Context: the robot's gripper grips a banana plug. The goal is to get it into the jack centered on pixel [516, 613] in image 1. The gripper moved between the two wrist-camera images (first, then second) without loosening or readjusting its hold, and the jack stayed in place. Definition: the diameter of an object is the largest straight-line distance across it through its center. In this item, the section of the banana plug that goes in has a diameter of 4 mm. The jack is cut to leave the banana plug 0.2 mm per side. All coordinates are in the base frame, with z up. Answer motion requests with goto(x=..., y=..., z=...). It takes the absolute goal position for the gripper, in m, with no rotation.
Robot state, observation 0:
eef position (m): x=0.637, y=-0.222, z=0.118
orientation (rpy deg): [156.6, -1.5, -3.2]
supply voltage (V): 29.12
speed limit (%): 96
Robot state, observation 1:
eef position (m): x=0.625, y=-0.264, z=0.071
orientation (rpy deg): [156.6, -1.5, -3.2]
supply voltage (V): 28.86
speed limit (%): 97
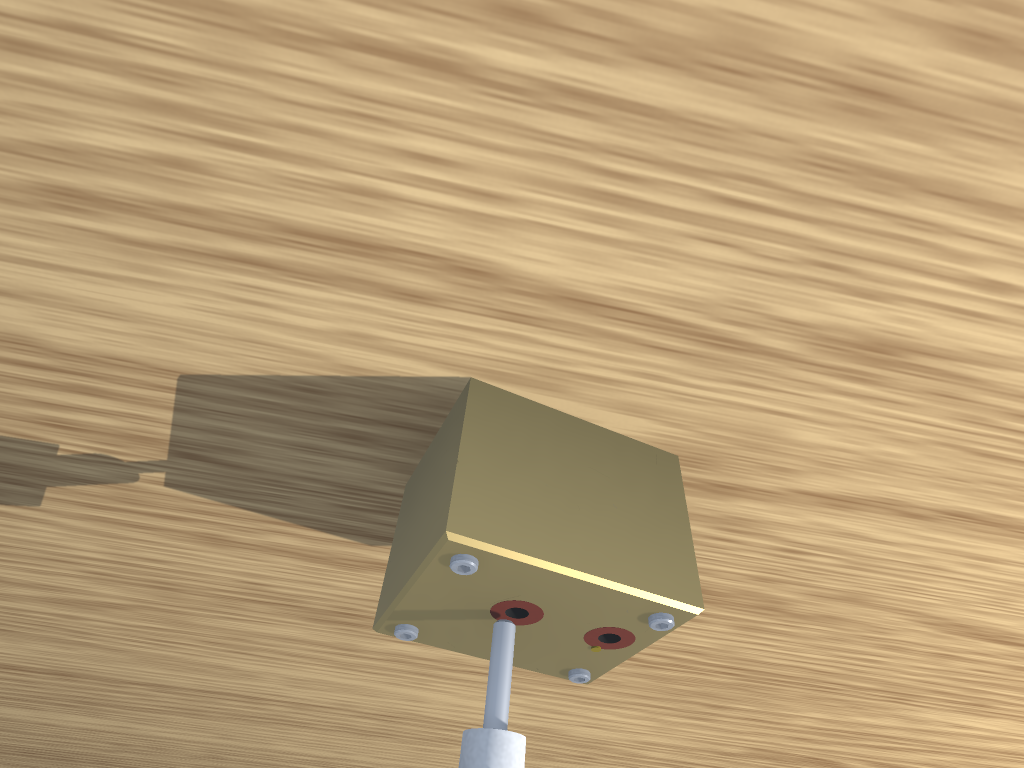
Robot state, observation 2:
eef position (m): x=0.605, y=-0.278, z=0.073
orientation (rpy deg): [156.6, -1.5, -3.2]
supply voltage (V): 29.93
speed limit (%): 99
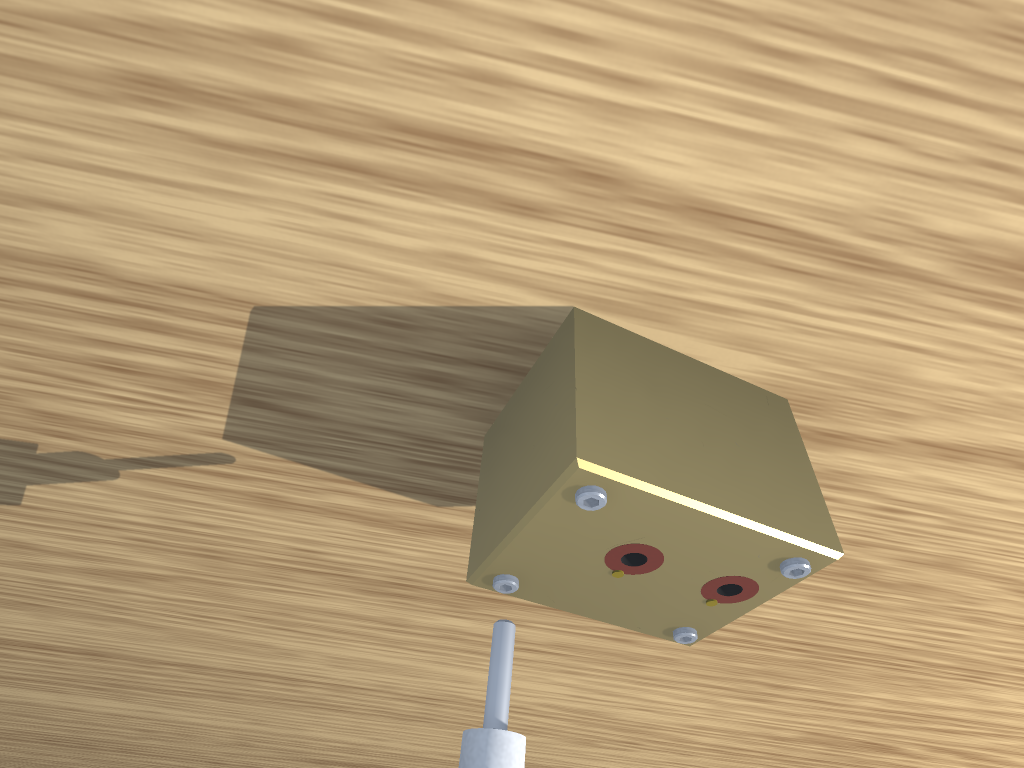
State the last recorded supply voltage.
29.93 V
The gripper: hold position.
goto(x=0.605, y=-0.278, z=0.073)
